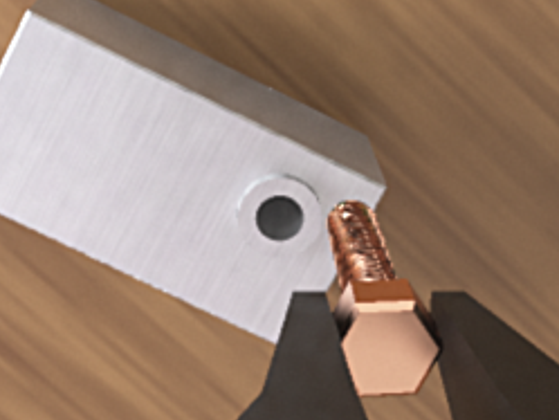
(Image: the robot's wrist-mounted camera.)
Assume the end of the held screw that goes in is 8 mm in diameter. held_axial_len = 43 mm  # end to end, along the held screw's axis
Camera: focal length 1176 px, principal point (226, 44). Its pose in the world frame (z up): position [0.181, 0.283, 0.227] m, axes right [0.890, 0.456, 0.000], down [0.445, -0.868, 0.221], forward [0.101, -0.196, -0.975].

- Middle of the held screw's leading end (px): (351, 222)
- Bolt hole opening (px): (279, 218)
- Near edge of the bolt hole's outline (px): (275, 195)
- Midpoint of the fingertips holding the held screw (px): (376, 310)
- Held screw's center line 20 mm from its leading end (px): (365, 275)
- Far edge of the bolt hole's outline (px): (284, 240)
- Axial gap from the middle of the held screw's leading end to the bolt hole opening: 19.7 mm
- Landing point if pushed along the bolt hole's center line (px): (339, 180)

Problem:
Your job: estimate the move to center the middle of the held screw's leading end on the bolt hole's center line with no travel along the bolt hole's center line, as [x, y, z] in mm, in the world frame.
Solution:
[-6.0, -10.9, 0.0]

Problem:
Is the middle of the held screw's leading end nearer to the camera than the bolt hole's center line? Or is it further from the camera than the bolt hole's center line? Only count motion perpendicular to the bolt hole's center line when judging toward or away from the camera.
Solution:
Nearer

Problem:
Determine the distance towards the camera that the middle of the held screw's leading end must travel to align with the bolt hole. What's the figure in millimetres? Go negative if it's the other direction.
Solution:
-4.7

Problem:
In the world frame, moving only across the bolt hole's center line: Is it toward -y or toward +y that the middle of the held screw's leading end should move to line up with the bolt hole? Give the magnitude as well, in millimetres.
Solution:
-y, 10.9 mm

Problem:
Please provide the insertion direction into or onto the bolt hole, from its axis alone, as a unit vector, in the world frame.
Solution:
[0.00, 0.00, -1.00]

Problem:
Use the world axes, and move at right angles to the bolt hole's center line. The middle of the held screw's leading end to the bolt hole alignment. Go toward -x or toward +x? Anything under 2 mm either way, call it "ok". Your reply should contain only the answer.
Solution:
-x

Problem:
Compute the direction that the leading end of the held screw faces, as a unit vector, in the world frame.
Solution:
[0.00, 0.00, -1.00]

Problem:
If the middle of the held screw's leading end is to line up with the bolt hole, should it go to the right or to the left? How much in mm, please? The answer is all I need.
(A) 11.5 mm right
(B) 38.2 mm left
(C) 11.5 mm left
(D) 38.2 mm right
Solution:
C

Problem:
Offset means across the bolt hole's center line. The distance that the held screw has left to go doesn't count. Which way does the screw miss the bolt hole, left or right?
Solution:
right
